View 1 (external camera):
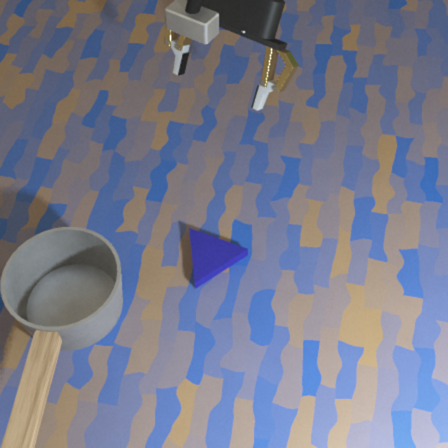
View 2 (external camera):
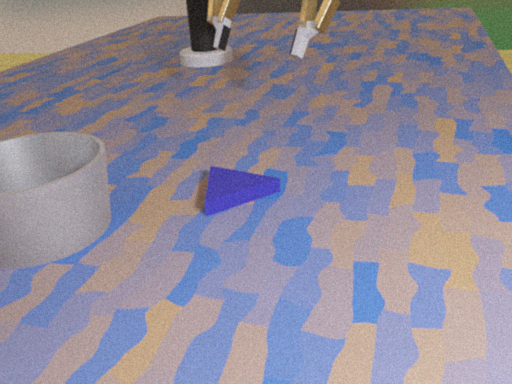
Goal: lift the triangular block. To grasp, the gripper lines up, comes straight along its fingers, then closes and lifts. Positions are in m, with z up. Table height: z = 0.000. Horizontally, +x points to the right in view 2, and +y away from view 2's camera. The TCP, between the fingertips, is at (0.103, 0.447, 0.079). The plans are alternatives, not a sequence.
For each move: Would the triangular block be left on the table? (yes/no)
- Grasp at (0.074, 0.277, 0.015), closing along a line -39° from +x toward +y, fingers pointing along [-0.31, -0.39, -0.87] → yes
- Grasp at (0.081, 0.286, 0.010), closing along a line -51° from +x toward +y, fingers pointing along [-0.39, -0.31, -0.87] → no
